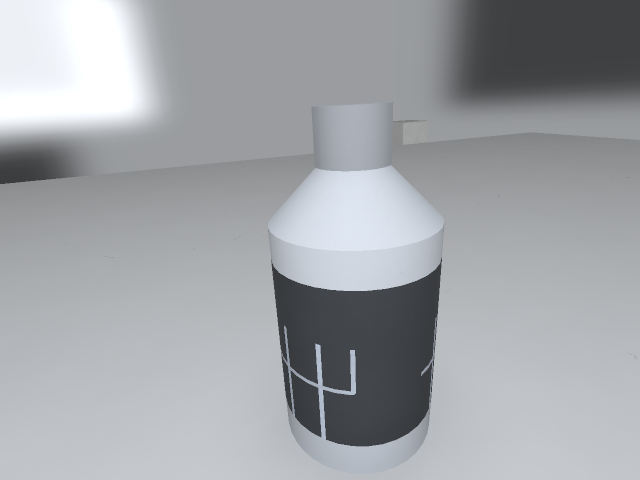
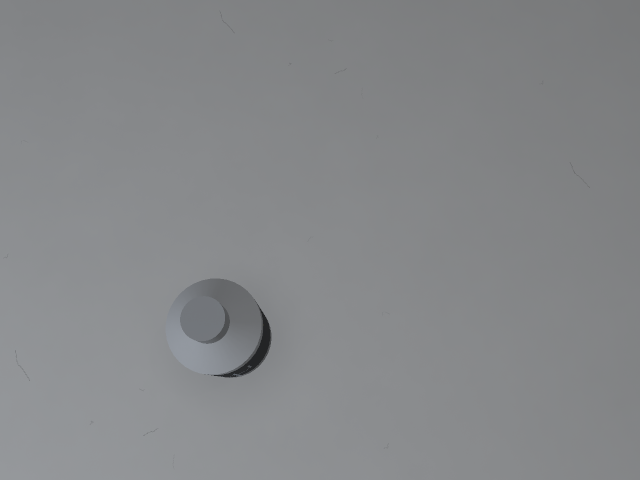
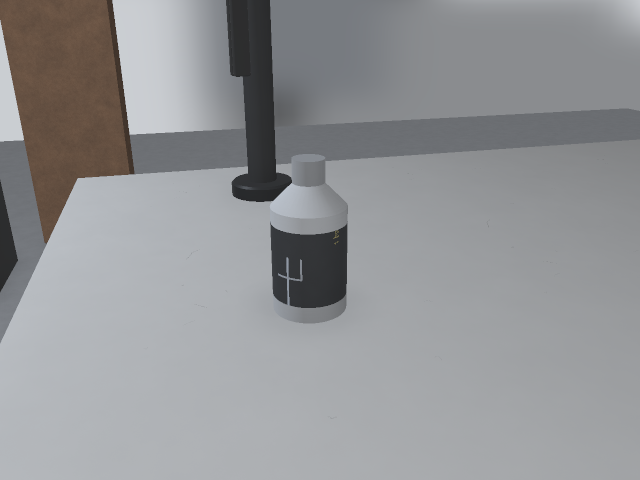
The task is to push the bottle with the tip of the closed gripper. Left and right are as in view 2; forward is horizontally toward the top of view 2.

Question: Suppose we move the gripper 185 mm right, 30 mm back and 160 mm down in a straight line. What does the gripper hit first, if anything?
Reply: The bottle
